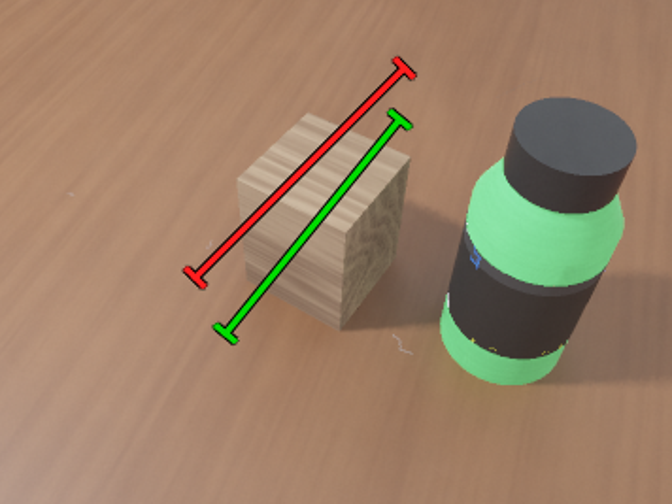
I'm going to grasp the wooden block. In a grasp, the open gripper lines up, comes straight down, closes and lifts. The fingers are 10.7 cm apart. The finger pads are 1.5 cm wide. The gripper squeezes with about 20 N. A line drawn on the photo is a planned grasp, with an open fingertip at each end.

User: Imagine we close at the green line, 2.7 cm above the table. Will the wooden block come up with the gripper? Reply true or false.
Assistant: true
